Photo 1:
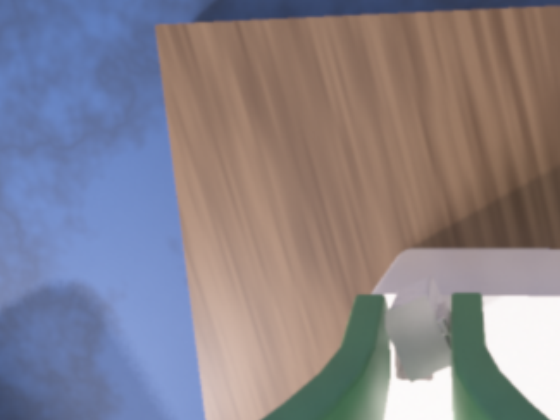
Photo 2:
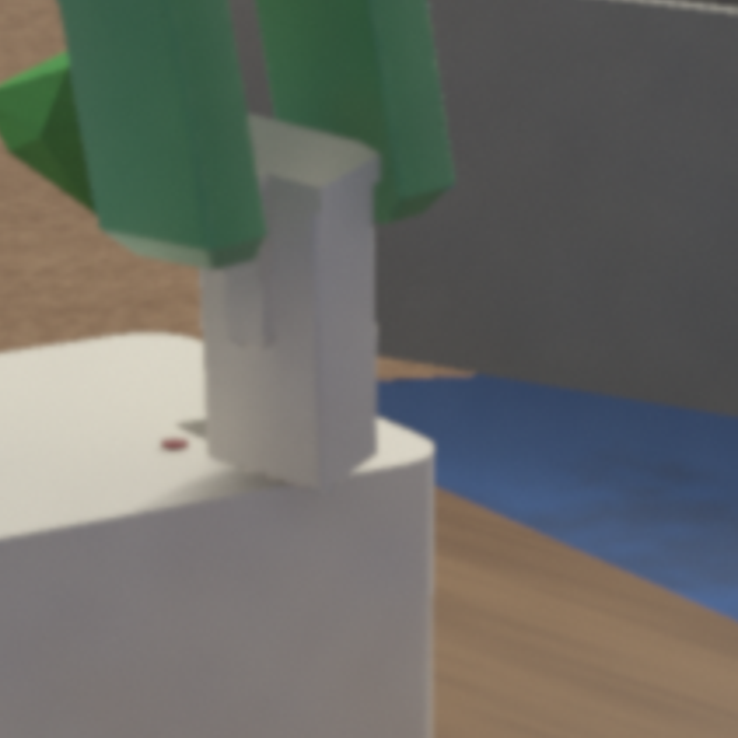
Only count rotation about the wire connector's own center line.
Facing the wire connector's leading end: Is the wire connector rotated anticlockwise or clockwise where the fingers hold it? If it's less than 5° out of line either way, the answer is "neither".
Clockwise
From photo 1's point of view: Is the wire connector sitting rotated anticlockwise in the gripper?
Yes
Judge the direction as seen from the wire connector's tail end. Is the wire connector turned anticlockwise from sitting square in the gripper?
Yes
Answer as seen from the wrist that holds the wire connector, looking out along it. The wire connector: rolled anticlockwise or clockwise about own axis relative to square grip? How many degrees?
Anticlockwise, 23°
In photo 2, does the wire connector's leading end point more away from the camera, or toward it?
Away
